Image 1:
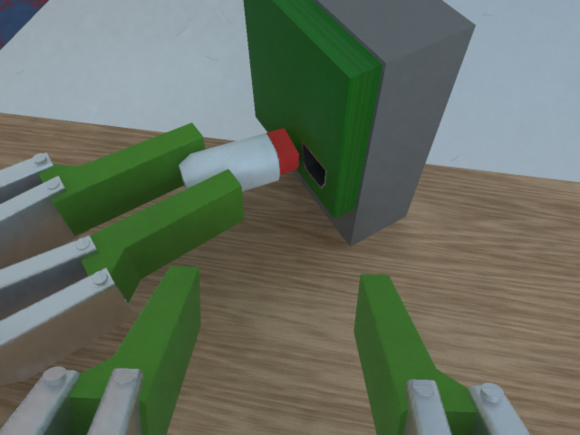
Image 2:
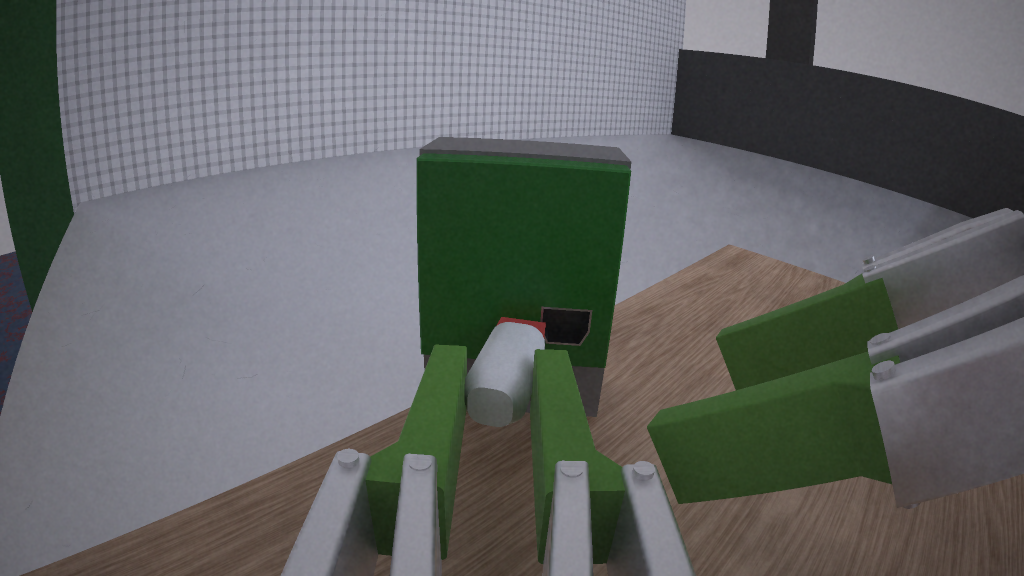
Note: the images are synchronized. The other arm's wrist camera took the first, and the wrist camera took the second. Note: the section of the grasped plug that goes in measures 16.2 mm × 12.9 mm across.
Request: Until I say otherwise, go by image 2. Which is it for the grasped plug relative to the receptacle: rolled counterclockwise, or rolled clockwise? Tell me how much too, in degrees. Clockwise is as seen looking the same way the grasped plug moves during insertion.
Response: 0°
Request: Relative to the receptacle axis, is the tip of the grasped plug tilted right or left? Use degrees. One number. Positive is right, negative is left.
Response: 8
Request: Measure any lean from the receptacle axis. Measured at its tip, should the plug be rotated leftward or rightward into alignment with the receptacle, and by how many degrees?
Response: Leftward, 8°
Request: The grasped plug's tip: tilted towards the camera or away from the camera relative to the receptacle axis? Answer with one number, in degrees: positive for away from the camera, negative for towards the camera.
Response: 3
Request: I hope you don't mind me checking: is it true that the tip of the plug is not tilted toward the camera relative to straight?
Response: Yes
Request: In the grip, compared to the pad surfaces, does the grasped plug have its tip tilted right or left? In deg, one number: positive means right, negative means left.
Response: 12
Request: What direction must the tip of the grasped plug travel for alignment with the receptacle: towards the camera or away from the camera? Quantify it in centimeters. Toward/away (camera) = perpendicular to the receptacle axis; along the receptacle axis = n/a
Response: 0.32 cm towards
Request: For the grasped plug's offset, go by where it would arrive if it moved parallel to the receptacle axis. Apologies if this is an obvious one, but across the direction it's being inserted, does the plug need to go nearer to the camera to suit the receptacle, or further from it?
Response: nearer
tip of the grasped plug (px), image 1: [291, 151]
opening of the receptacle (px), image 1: [313, 167]
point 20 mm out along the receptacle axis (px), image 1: [271, 187]
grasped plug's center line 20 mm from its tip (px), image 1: [247, 163]
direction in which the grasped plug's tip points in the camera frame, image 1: [0.93, -0.30, 0.23]
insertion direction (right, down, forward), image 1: [0.86, -0.43, 0.27]
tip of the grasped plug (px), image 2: [522, 335]
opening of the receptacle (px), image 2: [565, 326]
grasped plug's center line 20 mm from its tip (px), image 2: [510, 361]
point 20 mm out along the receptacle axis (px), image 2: [566, 355]
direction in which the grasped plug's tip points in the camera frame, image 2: [0.21, -0.35, 0.91]
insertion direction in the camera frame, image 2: [0.07, -0.40, 0.91]
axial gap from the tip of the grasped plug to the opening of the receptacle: 0.15 cm
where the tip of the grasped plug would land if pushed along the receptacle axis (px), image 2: [522, 333]
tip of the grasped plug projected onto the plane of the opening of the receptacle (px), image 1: [294, 149]
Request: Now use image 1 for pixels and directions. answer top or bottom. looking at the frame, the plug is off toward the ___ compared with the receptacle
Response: top
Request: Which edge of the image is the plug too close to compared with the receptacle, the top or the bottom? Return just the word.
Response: top
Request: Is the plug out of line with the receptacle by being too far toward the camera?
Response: No
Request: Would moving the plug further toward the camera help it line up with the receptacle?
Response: Yes
